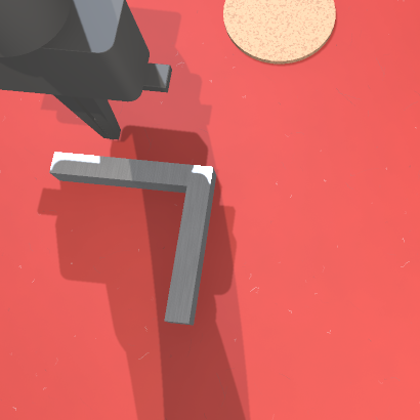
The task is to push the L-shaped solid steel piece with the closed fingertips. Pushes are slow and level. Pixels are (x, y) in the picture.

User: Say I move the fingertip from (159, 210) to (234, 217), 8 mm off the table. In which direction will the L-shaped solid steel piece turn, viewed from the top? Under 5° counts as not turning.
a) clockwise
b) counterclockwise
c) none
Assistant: c
